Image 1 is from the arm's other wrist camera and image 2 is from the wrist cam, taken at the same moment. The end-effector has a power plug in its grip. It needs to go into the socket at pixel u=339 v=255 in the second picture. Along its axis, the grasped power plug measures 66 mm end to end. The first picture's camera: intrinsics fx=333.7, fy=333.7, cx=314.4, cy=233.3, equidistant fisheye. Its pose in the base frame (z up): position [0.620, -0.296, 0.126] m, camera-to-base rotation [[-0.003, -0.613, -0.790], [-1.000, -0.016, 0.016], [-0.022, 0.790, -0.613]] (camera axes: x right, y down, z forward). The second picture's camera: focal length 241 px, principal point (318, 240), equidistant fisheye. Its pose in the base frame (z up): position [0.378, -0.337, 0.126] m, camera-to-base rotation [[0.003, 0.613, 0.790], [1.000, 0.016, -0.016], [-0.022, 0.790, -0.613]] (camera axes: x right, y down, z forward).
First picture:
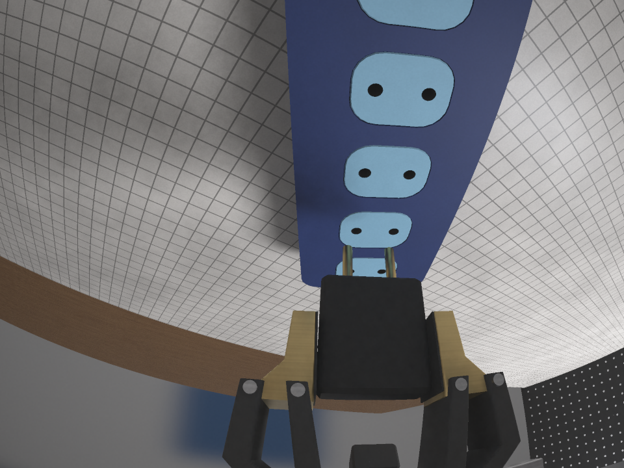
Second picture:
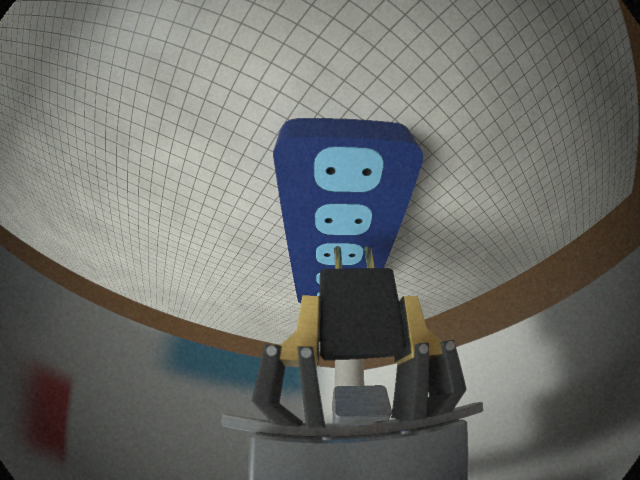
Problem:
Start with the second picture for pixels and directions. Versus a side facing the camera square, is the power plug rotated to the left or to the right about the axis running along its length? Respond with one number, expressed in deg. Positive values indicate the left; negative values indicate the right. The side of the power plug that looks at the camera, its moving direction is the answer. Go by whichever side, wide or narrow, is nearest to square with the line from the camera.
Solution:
-12
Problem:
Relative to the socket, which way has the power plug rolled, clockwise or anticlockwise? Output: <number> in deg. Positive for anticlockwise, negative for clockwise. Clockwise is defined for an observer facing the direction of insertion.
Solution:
-1
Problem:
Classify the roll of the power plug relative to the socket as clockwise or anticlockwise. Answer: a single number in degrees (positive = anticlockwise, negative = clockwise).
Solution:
-1
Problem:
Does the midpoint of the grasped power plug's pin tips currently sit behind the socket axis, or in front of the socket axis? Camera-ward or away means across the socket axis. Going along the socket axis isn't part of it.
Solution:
in front
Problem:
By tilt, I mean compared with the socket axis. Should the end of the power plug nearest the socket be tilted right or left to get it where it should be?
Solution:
right
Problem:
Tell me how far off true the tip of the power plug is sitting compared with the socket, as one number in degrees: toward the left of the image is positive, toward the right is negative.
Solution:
2°
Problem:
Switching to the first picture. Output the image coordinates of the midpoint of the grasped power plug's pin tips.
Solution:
(368, 248)
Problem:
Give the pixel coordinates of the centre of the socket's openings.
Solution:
(387, 173)
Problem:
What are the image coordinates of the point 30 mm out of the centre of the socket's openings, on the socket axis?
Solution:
(397, 230)
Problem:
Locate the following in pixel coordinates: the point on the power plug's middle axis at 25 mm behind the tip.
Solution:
(370, 297)
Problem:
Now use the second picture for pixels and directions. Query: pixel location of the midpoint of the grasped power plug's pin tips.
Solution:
(352, 247)
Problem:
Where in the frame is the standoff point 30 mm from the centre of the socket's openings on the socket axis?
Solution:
(340, 291)
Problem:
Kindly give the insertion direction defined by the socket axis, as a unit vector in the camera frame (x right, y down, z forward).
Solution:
[0.02, -0.79, 0.61]
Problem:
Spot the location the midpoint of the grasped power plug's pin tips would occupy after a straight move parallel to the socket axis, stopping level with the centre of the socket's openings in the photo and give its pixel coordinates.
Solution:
(351, 228)
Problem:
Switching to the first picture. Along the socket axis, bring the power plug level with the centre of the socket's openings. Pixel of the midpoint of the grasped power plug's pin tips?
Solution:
(365, 221)
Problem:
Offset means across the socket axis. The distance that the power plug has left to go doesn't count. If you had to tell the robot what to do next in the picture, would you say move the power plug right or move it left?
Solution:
I'd say move it right.
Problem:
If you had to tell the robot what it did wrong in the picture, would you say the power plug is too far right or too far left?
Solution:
I'd say it's too far left.
